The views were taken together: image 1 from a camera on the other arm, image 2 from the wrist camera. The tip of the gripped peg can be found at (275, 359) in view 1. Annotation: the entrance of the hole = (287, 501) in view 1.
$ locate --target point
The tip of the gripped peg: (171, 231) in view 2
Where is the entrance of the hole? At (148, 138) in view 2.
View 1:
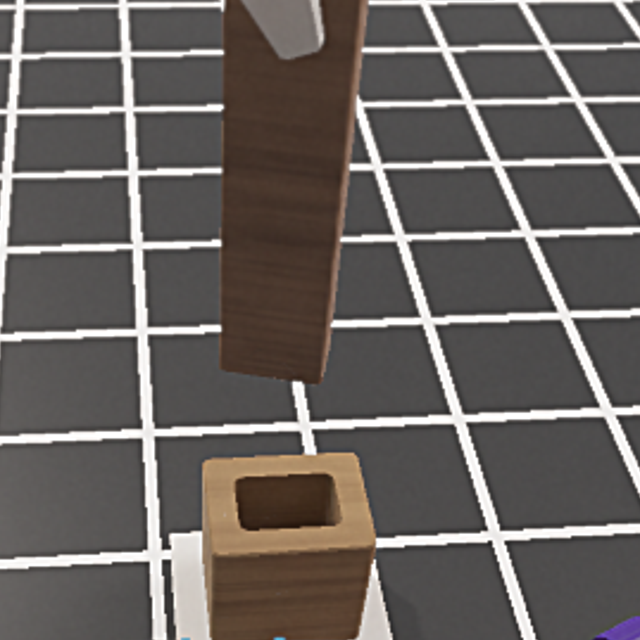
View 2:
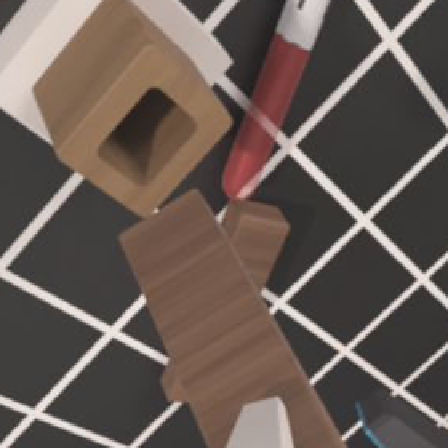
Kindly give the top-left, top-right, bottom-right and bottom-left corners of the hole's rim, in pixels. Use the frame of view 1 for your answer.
(232, 477), (332, 472), (343, 525), (239, 531)
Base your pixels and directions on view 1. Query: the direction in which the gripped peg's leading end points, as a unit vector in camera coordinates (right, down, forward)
[-0.03, 0.64, 0.77]
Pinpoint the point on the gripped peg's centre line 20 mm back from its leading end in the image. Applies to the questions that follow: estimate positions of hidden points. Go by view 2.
(201, 292)
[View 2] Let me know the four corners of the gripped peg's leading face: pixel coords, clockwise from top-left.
(122, 234), (193, 190), (217, 227), (150, 269)
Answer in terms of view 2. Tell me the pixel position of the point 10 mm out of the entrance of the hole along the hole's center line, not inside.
(160, 161)
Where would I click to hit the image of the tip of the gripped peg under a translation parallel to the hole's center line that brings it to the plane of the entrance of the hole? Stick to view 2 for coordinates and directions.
(128, 145)
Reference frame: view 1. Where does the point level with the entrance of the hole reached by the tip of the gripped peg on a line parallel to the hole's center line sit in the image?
(266, 493)
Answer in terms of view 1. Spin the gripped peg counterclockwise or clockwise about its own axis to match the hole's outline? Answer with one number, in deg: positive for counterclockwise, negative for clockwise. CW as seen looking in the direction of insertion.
17
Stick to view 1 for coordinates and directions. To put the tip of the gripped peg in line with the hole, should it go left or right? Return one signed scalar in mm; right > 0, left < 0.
4.2
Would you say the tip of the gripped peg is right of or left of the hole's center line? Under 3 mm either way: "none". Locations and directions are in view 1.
Left
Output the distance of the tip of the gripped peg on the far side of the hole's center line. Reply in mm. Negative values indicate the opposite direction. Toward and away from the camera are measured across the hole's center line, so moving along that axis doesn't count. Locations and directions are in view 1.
1.7
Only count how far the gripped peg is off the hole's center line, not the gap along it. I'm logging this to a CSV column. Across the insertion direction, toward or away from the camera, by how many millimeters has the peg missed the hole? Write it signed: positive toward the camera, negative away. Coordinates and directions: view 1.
-1.7
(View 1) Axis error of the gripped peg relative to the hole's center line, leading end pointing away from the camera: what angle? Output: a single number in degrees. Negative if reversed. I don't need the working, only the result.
0
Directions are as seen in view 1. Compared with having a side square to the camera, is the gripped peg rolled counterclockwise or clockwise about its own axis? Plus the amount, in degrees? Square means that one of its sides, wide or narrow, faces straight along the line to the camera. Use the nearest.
8° clockwise
